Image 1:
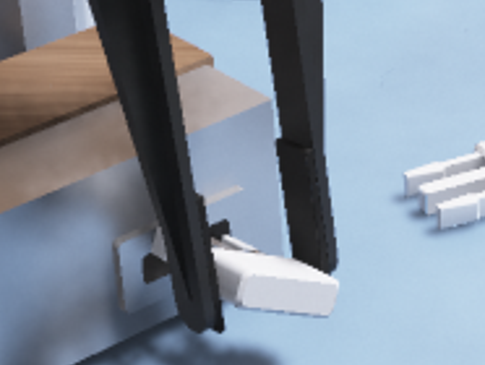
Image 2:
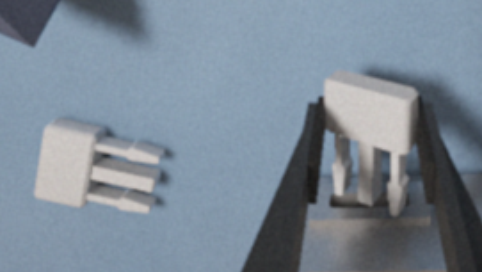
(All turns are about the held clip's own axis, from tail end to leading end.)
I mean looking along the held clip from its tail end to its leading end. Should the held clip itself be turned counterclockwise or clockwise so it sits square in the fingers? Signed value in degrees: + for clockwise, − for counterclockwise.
-28.0
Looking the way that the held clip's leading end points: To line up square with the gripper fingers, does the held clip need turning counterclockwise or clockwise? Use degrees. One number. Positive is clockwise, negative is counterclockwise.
-28.0
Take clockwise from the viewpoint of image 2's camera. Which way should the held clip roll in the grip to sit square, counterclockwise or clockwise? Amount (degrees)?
28.0° counterclockwise
